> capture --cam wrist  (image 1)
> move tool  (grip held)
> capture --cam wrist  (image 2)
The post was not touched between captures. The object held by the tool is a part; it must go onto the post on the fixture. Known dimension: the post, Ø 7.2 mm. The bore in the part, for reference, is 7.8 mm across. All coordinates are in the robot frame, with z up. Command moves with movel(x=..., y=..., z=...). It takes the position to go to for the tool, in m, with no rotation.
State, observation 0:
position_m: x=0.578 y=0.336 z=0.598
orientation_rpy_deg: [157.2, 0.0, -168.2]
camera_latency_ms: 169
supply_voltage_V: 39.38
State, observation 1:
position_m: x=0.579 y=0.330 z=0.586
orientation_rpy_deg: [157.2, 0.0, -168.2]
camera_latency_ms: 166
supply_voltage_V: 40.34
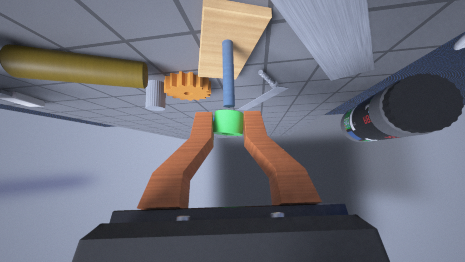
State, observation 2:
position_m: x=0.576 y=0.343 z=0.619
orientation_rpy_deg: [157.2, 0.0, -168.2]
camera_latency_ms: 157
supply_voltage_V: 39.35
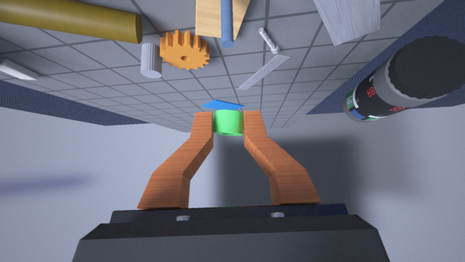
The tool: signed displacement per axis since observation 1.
x=-0.003 y=0.013 z=0.033
